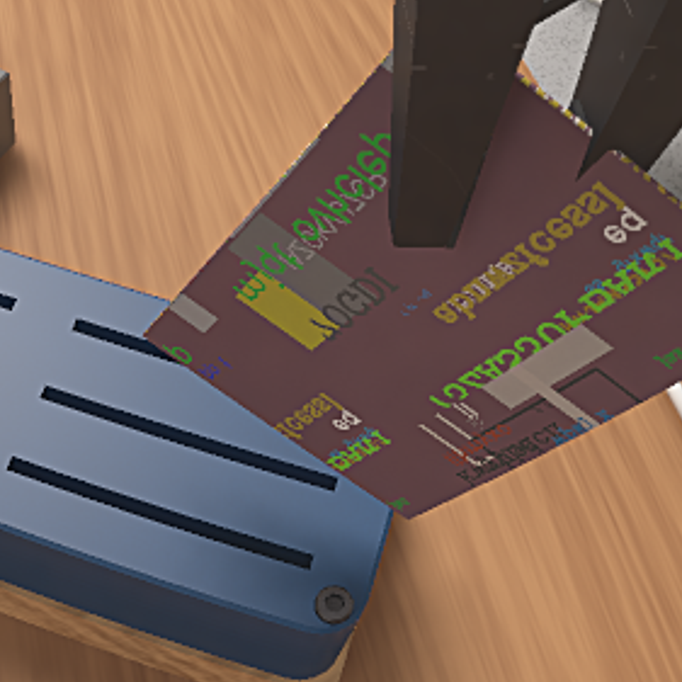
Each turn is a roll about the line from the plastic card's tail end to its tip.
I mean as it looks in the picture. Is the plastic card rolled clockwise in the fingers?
Yes
